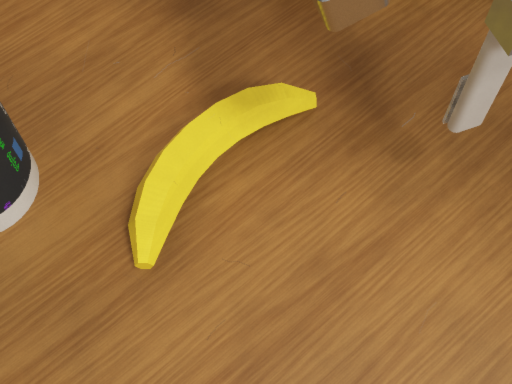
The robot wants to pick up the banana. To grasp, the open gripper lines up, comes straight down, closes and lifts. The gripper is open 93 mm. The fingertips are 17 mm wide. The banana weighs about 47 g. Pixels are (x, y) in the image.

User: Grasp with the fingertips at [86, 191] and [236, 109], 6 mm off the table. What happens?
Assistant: A finger hits the banana on the way in.
